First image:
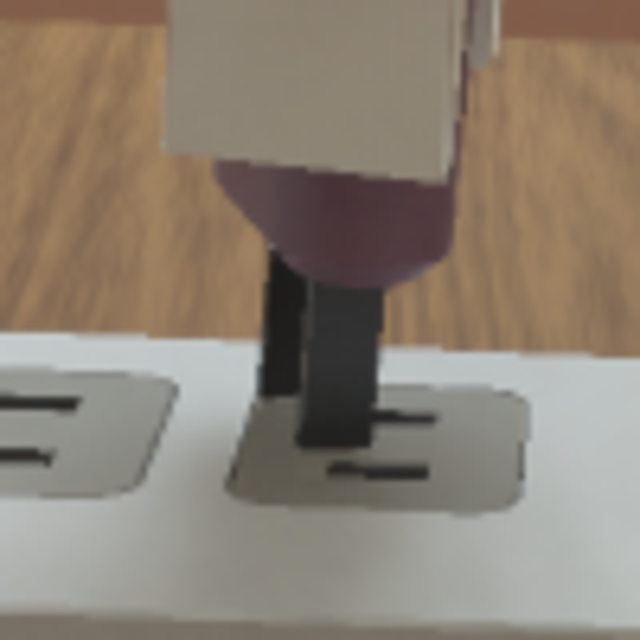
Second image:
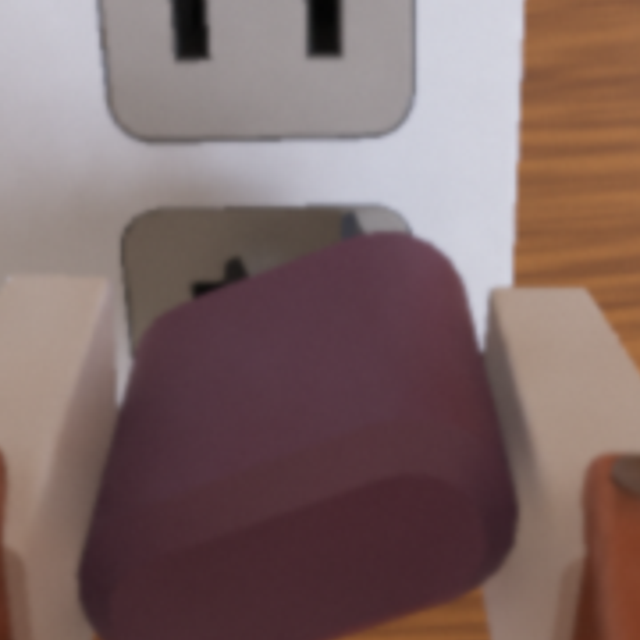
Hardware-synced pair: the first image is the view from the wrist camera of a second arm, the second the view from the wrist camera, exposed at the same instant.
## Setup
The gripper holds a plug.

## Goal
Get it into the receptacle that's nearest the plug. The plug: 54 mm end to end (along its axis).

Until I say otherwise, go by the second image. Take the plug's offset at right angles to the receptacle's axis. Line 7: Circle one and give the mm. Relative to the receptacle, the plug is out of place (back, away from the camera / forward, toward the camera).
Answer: Forward, toward the camera, 7 mm
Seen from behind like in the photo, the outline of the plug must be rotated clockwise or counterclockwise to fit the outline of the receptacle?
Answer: clockwise
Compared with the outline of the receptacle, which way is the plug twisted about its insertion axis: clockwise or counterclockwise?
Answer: It's twisted counterclockwise.
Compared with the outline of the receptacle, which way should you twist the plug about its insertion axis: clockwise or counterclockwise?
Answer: Twist it clockwise.
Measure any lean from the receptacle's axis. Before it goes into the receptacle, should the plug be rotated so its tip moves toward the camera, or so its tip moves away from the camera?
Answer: It should be rotated so its tip moves away from the camera.
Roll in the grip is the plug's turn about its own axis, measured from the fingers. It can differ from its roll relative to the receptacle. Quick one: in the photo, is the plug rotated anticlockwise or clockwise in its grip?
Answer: It's rotated anticlockwise in its grip.
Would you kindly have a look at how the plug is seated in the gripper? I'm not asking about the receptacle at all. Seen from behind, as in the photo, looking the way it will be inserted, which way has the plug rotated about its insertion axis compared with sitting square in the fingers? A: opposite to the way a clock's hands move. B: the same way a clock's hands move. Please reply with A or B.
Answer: A
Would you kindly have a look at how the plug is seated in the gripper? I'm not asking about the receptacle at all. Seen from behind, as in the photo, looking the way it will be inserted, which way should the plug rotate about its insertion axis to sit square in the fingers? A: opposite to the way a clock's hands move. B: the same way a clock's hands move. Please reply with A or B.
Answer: B
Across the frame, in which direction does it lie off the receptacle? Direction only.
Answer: right
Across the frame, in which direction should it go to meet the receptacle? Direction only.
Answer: left
